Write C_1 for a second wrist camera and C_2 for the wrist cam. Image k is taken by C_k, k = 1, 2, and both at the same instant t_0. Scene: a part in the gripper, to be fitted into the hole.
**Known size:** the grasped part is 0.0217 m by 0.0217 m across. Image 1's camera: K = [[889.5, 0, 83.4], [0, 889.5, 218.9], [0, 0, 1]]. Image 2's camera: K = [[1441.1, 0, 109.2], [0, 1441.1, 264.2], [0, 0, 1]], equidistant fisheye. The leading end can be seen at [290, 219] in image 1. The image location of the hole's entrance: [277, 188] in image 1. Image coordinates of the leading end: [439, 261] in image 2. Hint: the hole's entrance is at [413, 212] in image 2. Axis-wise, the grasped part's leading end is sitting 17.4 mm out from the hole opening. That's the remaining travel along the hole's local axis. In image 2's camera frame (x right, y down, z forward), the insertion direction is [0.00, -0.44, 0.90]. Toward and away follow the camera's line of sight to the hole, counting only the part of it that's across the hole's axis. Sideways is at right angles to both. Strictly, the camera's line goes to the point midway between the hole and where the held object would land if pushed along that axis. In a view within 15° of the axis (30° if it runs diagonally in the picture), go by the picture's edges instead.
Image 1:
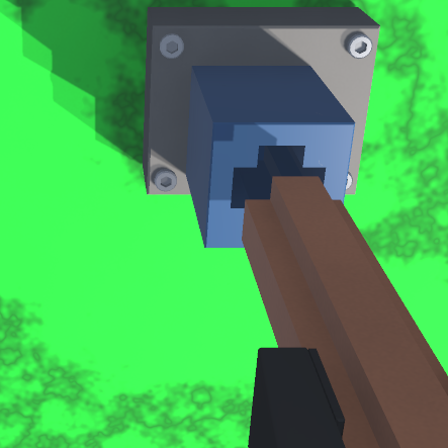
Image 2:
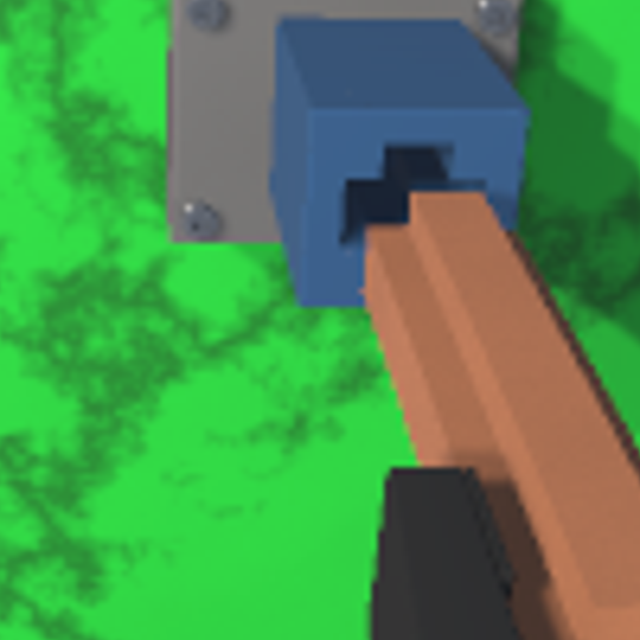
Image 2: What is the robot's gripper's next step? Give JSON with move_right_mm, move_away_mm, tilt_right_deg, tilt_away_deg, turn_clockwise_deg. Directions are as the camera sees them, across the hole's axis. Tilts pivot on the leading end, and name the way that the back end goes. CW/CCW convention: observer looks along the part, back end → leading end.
{"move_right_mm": -0.4, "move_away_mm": 0.0, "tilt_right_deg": 0, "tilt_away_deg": 0, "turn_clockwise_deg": 0}
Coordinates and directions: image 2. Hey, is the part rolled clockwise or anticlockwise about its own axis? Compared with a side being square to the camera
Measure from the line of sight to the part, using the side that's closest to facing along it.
Clockwise
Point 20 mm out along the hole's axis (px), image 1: [294, 224]
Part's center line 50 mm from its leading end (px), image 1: [348, 343]
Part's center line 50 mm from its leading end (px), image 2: [524, 454]
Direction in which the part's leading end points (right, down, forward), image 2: [0.00, -0.44, 0.90]
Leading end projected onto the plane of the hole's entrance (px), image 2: [416, 211]
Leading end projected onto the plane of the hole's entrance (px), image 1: [275, 188]
